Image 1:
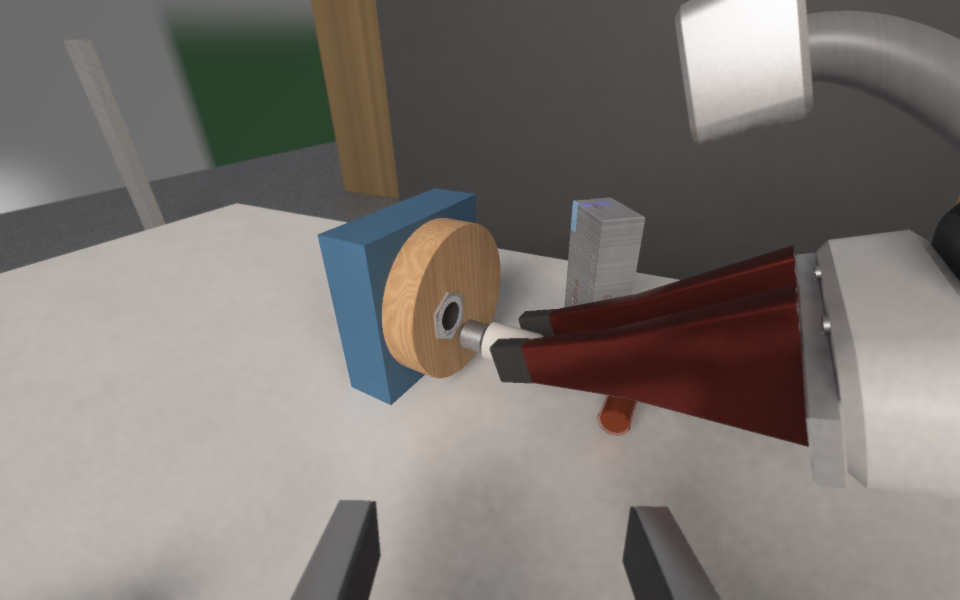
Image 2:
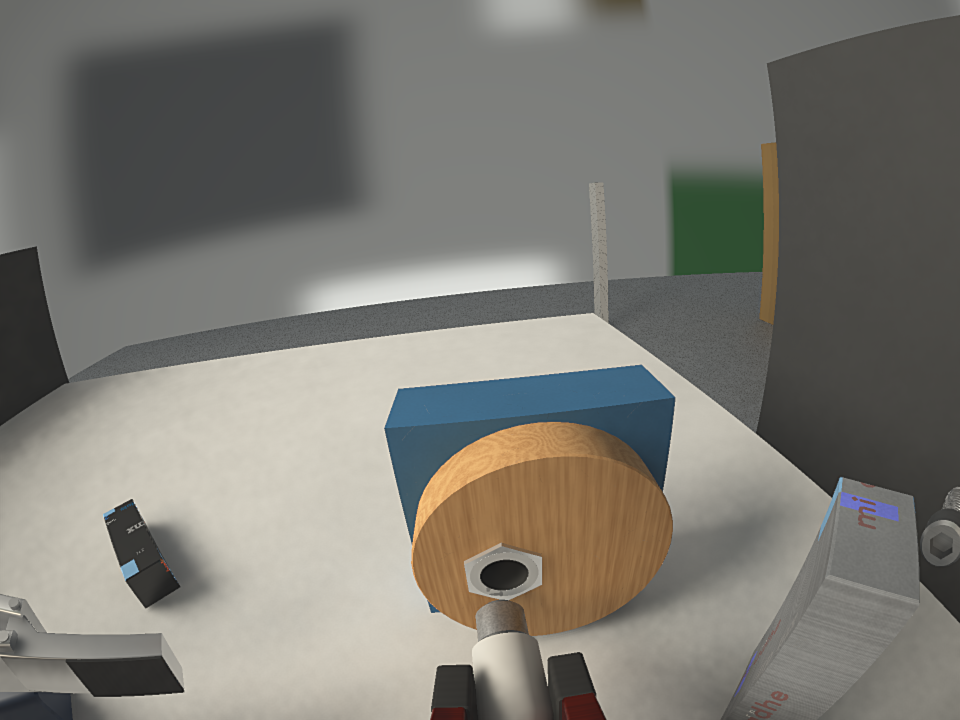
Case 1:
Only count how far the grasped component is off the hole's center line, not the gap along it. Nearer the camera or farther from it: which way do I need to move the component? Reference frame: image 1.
Nearer the camera.

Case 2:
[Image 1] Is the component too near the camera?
No

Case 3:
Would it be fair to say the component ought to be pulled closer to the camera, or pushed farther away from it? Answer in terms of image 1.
pulled

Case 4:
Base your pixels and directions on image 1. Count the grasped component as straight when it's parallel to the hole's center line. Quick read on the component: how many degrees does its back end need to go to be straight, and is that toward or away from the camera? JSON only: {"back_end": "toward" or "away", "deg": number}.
{"back_end": "toward", "deg": 3}

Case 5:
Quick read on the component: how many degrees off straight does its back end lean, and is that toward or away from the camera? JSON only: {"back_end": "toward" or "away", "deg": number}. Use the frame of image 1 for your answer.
{"back_end": "away", "deg": 3}

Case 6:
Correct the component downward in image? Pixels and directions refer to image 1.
No
